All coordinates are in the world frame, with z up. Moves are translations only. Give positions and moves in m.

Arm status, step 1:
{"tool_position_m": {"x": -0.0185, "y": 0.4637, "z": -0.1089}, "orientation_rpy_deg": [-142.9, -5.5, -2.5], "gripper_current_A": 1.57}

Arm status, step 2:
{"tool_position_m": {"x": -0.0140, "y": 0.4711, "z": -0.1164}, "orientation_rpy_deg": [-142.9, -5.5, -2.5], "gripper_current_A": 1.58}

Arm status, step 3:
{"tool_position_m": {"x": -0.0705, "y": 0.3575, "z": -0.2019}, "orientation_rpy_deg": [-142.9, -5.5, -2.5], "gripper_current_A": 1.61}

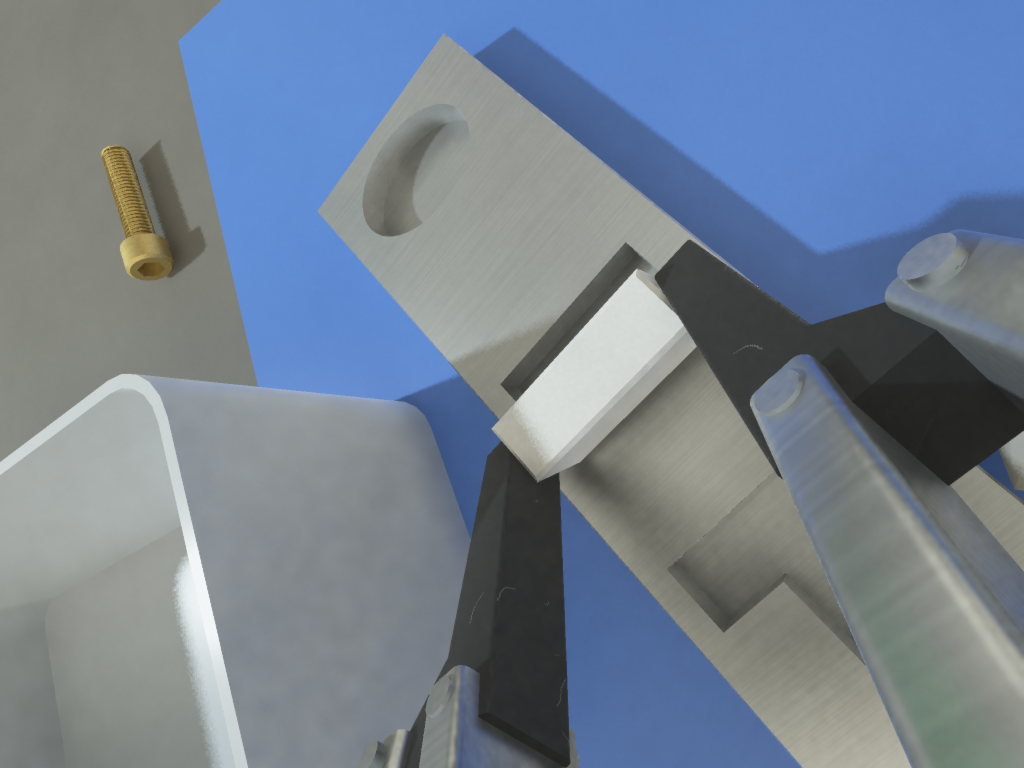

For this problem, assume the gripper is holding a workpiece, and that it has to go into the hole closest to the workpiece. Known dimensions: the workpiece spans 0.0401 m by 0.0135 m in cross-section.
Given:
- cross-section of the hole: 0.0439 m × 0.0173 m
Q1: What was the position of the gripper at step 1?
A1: {"x": -0.0185, "y": 0.4637, "z": -0.1089}
